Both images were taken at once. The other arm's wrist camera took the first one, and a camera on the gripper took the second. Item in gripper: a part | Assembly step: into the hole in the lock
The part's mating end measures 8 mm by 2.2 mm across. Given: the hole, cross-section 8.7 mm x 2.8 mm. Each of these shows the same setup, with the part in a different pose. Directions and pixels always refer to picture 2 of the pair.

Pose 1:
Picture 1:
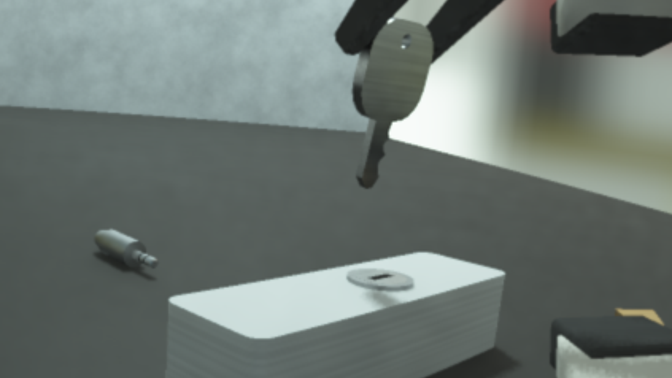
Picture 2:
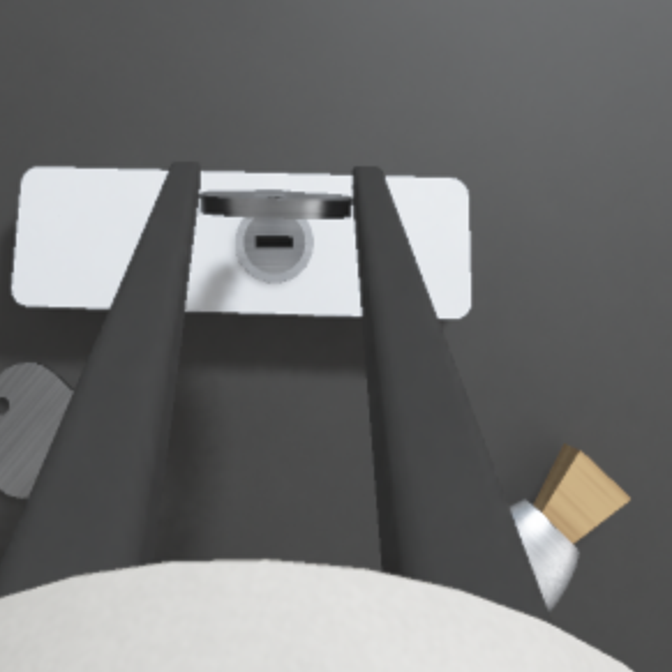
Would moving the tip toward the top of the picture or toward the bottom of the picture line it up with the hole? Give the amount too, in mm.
down, 8.1 mm
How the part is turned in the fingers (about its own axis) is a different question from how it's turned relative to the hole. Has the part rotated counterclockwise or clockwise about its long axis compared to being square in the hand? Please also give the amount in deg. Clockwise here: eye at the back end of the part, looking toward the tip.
0.0 deg
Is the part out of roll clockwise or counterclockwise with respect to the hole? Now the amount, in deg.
0.0 deg

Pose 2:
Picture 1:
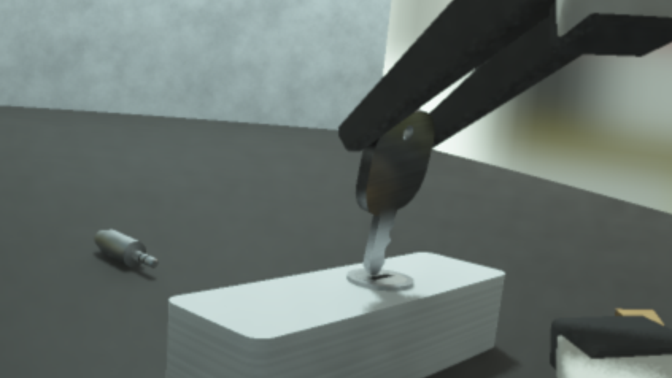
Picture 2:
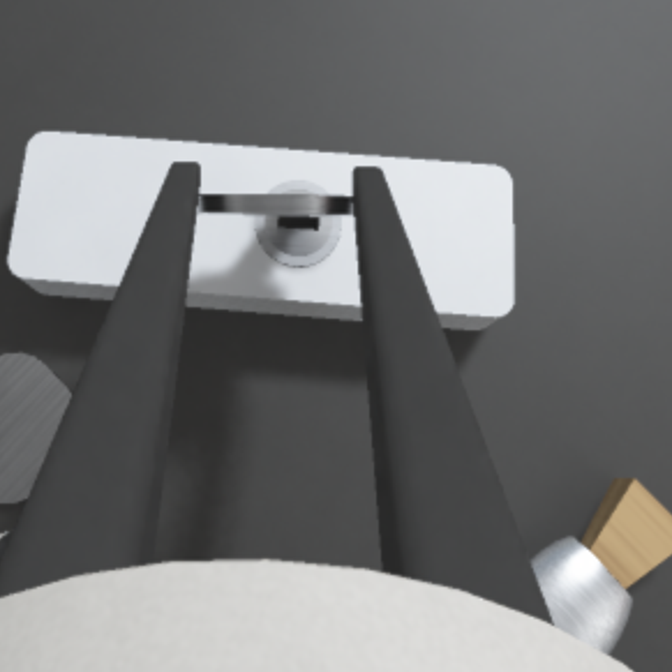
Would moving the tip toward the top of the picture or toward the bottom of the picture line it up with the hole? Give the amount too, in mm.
down, 2.5 mm
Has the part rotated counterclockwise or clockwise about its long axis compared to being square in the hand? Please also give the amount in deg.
counterclockwise, 0.8 deg
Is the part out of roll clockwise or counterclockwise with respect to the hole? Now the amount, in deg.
counterclockwise, 2.9 deg

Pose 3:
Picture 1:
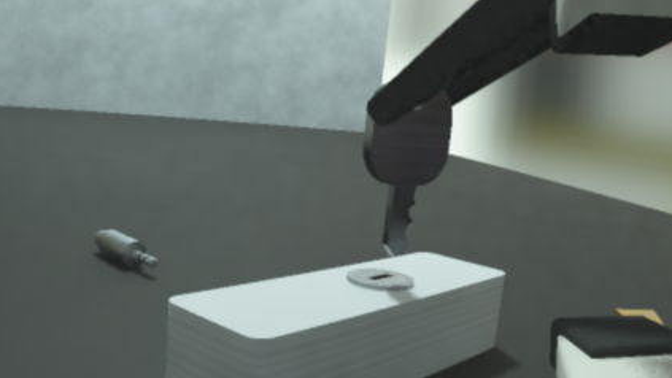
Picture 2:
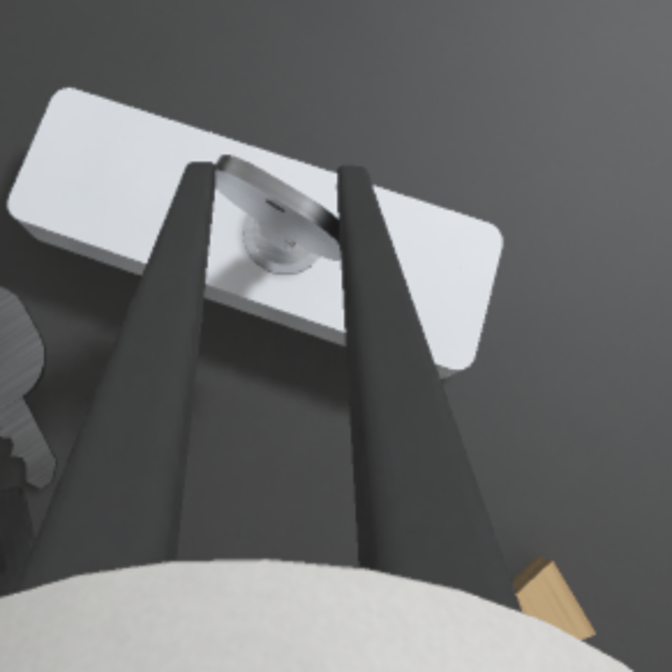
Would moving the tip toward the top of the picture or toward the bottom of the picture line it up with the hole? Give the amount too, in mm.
up, 3.7 mm
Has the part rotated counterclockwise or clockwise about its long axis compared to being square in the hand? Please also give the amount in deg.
clockwise, 29.7 deg
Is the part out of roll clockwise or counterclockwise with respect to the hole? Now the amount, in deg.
clockwise, 12.8 deg

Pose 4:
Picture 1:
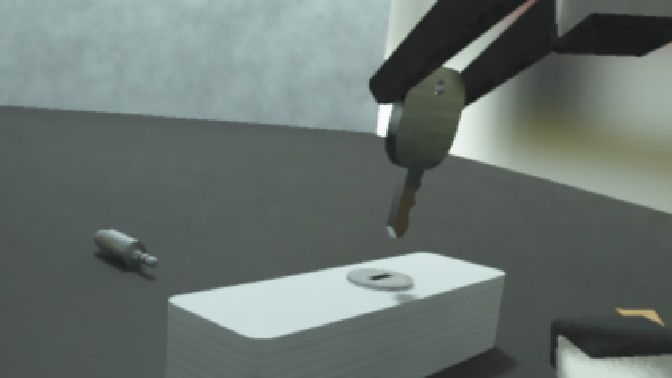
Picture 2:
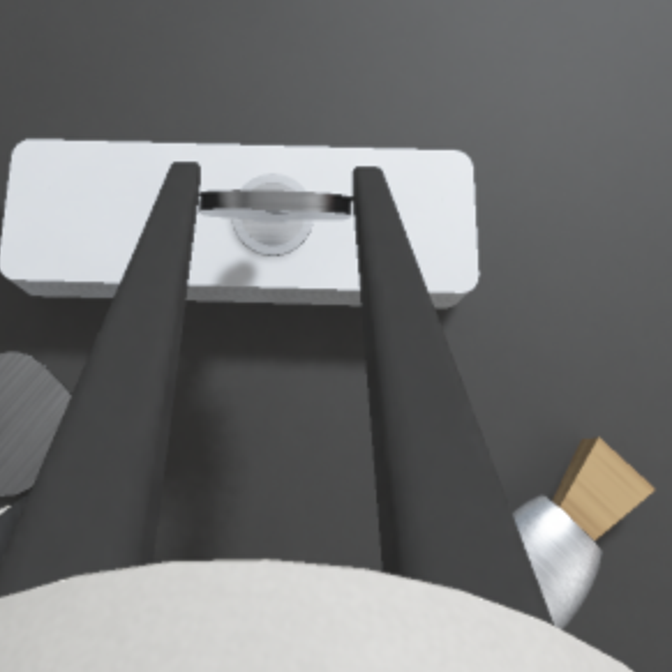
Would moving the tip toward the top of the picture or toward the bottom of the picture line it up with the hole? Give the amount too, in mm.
up, 3.5 mm
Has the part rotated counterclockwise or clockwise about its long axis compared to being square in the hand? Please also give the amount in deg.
clockwise, 0.1 deg
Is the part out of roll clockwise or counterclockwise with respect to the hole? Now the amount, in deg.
0.0 deg

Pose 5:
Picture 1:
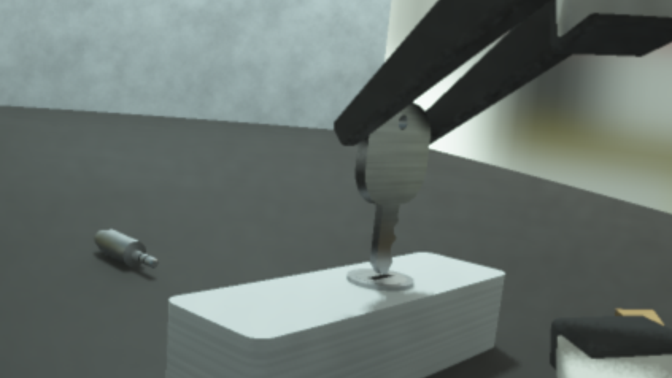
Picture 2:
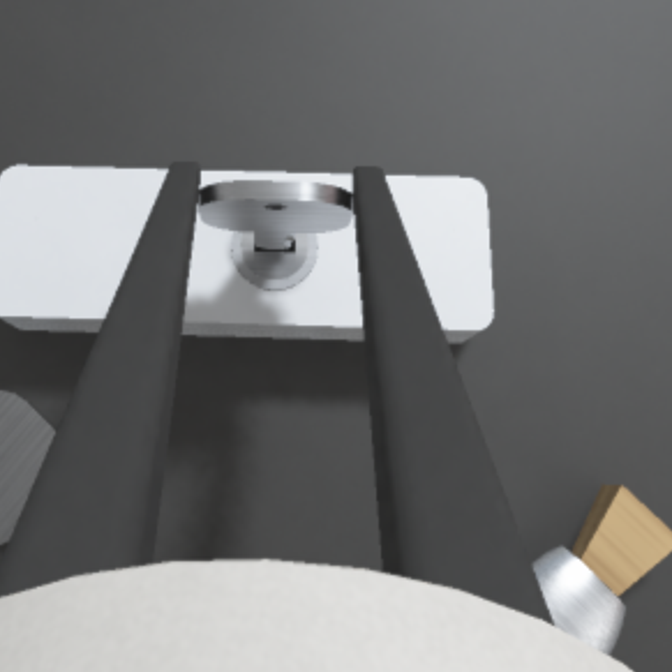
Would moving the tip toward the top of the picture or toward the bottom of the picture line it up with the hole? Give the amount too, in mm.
0.0 mm
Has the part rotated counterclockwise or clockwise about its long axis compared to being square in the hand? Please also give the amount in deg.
0.0 deg
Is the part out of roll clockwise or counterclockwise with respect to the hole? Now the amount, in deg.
0.0 deg
